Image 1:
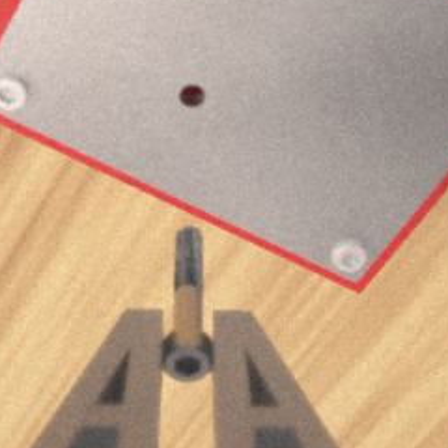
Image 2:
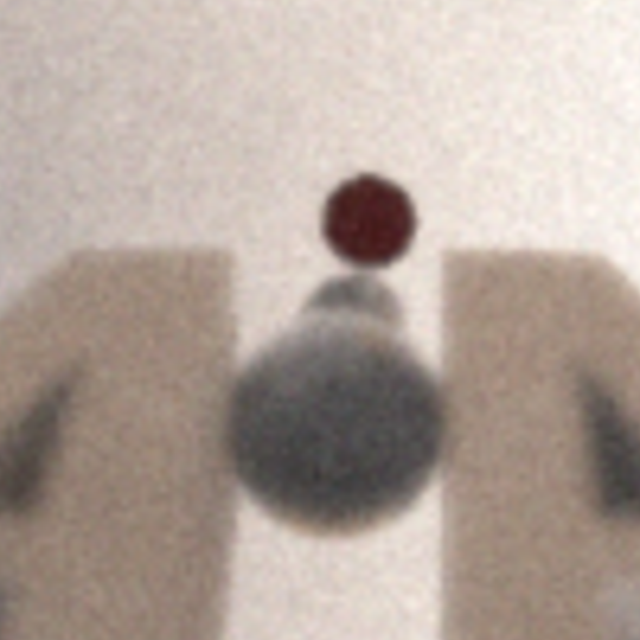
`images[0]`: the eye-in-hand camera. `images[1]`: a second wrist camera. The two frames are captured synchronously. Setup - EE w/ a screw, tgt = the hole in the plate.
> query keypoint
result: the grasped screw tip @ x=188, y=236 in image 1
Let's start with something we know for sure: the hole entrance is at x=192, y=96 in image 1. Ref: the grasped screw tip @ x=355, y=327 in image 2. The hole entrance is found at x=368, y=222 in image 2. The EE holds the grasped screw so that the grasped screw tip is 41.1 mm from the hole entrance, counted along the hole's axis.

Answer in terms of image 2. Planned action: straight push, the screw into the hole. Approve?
Yes. It's lined up and straight, so slide it straight in.

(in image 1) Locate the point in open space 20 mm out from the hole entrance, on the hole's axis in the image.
x=191, y=156

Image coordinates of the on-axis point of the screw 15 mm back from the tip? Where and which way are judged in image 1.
x=188, y=308

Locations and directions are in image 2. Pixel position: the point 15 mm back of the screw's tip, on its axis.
x=344, y=384

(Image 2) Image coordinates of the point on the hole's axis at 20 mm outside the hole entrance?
x=361, y=265

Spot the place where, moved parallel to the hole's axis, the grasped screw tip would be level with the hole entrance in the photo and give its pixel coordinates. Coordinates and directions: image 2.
x=372, y=223

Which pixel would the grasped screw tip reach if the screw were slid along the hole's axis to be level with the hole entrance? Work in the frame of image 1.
x=191, y=95

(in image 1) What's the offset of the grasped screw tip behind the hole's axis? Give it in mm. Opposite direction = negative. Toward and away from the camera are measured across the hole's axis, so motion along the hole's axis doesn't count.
0

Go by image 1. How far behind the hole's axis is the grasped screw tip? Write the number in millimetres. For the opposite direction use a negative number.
0
